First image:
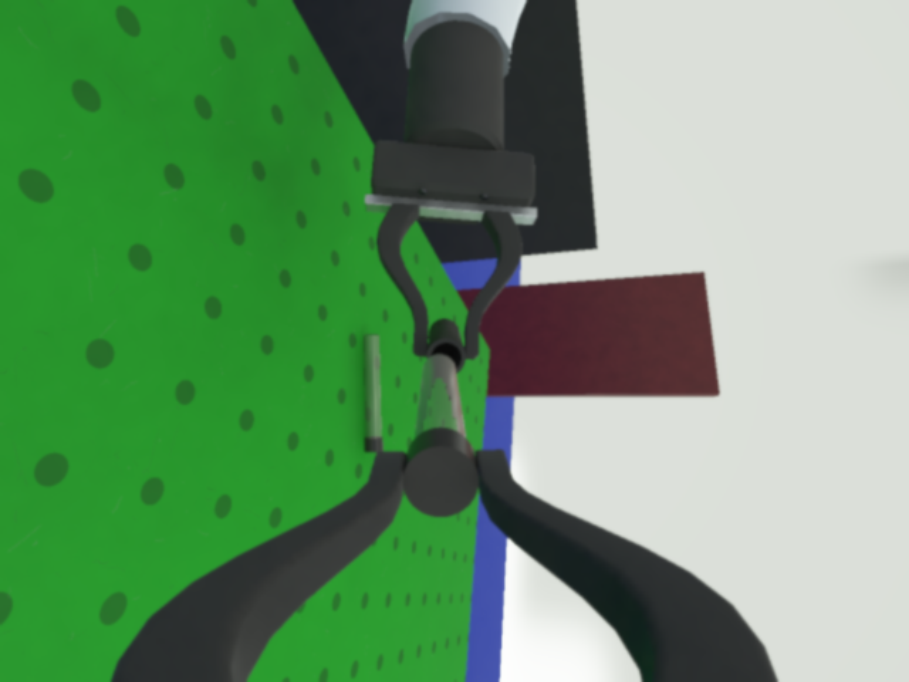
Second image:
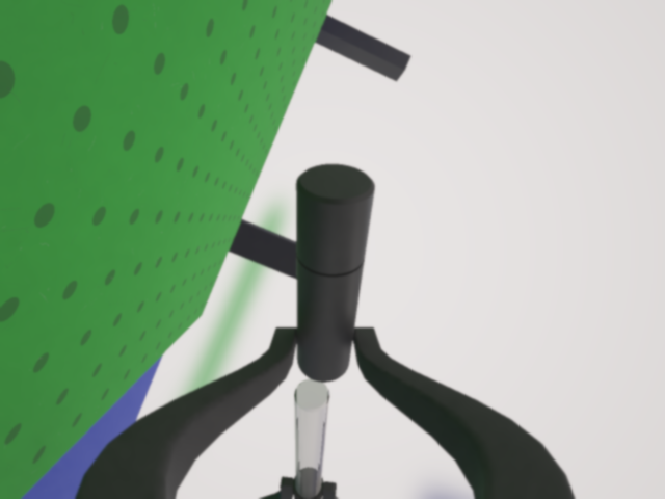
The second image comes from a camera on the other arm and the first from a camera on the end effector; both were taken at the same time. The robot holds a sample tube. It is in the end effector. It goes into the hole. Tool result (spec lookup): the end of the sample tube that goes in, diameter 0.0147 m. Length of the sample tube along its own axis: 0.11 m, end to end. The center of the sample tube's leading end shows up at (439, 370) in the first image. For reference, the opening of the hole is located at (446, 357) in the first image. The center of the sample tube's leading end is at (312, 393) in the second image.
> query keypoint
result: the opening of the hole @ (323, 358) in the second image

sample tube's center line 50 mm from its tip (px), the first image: (439, 404)
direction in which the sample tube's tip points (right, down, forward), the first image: [-0.01, -0.18, 0.98]
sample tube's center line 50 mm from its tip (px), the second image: (309, 447)
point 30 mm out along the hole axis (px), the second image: (320, 401)
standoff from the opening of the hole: 25 mm
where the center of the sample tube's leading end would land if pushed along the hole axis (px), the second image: (313, 357)
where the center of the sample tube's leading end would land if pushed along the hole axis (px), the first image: (438, 358)
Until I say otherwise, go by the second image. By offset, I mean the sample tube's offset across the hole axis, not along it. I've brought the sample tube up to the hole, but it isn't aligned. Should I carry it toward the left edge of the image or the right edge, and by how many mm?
The right edge, 4 mm
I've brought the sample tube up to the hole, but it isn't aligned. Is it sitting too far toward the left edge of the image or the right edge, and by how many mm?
The left edge, 4 mm
